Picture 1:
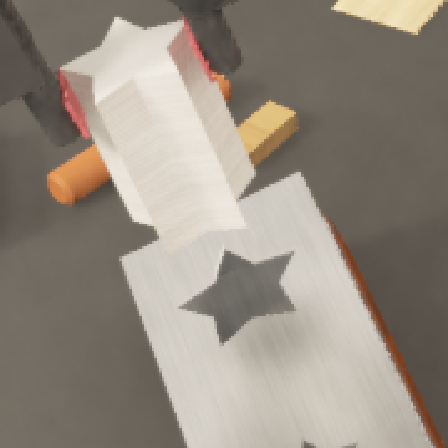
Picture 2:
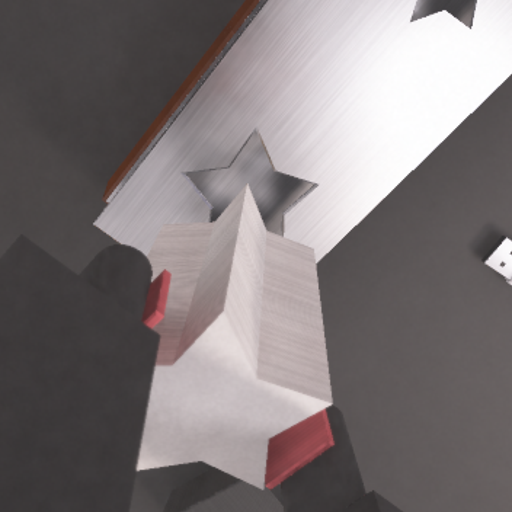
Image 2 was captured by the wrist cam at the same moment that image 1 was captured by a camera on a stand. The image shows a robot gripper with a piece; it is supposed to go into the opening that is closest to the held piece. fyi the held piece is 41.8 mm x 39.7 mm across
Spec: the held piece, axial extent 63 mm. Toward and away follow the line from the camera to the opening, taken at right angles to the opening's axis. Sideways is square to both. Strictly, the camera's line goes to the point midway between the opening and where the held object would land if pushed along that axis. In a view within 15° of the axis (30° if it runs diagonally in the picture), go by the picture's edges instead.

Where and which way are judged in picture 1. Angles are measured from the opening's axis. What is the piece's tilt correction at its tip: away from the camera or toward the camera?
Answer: The tip needs 4° away from the camera.
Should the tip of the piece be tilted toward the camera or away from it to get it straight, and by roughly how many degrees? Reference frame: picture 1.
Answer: Away from the camera, 4°
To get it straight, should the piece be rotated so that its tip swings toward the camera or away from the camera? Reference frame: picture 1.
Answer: Away from the camera
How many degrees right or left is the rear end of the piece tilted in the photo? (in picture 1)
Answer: 4° right.
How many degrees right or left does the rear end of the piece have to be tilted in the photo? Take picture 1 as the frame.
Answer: 4° left.
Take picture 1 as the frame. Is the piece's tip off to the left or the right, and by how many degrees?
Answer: The left, 4°
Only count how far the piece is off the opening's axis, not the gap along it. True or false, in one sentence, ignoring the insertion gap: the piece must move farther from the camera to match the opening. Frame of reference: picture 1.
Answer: False, it must not move farther from the camera.
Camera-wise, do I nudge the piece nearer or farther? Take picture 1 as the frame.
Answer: nearer
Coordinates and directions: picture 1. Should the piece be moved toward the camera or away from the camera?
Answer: toward the camera
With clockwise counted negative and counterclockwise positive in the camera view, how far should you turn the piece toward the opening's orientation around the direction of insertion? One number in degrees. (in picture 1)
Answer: +3°
